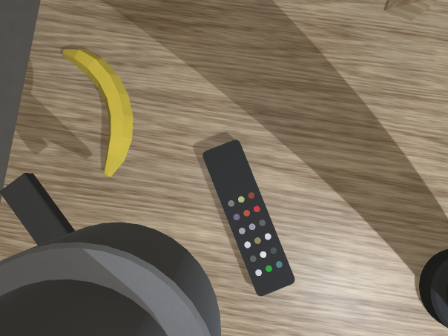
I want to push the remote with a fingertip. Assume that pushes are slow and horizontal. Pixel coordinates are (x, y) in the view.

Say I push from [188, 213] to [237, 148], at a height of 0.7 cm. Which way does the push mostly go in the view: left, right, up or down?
up

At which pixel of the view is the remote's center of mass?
[247, 215]

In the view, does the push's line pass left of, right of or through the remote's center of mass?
Left of it

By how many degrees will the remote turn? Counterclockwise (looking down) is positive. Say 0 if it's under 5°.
-24
